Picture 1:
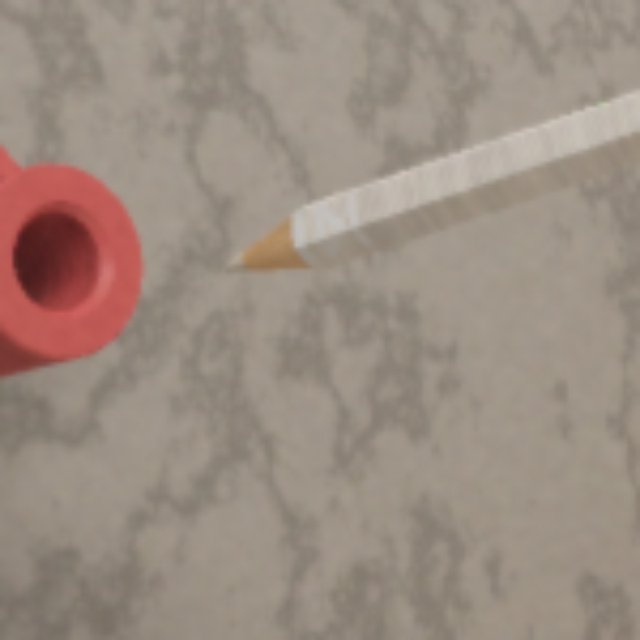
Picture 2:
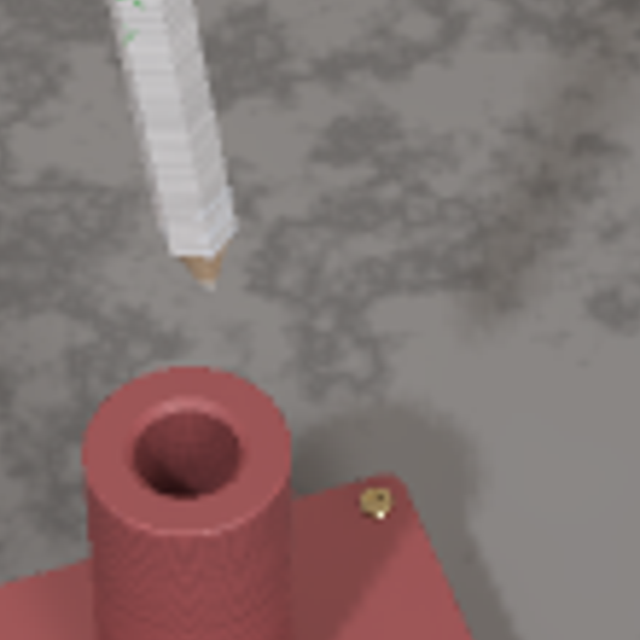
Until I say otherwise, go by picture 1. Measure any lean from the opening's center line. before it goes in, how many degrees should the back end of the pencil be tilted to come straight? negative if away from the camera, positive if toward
+5°
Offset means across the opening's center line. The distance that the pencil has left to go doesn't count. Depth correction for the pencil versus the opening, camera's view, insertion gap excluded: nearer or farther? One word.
farther
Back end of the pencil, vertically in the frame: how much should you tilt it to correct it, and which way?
4°, down
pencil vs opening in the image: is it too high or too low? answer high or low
low
